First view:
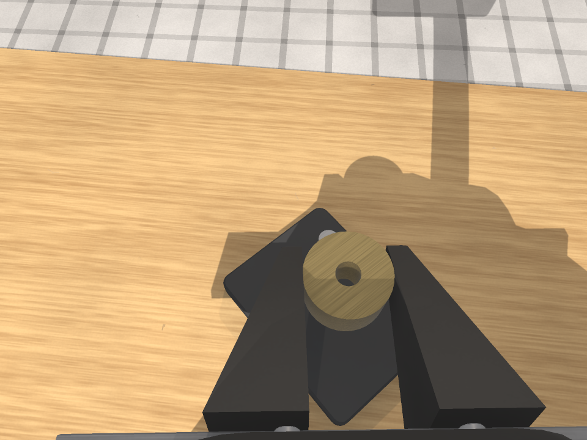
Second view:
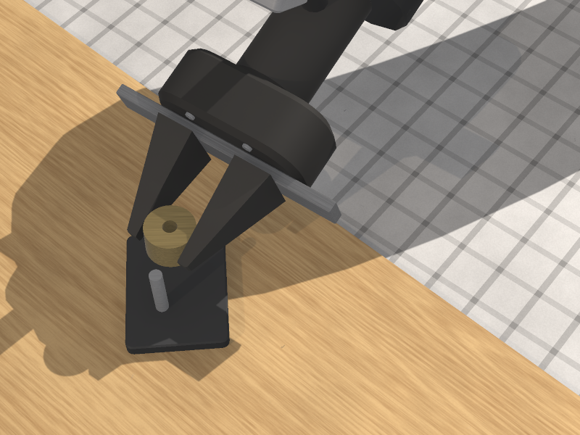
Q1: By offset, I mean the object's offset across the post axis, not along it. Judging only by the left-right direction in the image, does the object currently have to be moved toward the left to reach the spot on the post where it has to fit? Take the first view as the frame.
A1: Yes

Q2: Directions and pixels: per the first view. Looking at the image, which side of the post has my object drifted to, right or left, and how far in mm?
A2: Right, 8.0 mm

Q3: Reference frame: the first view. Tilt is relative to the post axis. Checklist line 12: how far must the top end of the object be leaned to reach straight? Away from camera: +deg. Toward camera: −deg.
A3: 2°

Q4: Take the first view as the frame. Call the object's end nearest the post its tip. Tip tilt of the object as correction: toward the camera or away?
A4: As correction, the tip should be tilted 2° toward the camera.

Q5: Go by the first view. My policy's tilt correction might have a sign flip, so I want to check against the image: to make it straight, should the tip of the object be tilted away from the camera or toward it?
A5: The tip should be tilted toward the camera.

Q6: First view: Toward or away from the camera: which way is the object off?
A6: Toward the camera

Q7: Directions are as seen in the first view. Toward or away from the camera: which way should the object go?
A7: Away from the camera

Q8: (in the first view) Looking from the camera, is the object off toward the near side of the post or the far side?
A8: Near side
